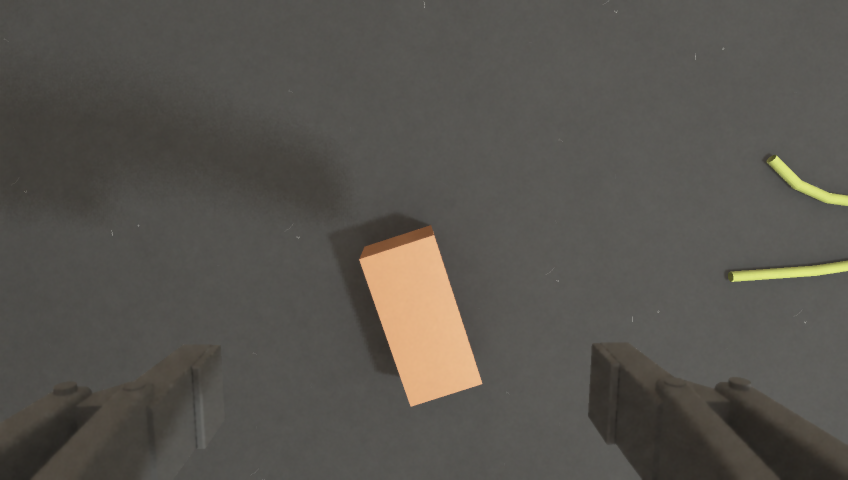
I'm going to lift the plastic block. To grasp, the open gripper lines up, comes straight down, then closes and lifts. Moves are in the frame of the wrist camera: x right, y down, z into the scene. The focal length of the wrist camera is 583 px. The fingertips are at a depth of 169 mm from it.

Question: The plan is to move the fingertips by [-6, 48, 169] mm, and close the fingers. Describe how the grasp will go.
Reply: It slips out as the fingers close.

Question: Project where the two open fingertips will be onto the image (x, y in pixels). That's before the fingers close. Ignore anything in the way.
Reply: [314, 394] and [497, 393]

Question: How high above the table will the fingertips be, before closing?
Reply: 23 mm

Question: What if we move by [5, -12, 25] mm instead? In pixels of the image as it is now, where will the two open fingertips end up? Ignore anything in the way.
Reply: [263, 328] and [582, 327]

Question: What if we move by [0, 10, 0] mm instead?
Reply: [223, 415] and [589, 412]

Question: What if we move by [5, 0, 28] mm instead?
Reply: [266, 362] and [580, 360]

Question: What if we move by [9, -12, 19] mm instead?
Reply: [270, 329] and [599, 328]

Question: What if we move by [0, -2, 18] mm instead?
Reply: [242, 361] and [573, 359]

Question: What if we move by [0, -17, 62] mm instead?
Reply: [277, 300] and [545, 299]

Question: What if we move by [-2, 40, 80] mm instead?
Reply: [283, 430] and [531, 428]
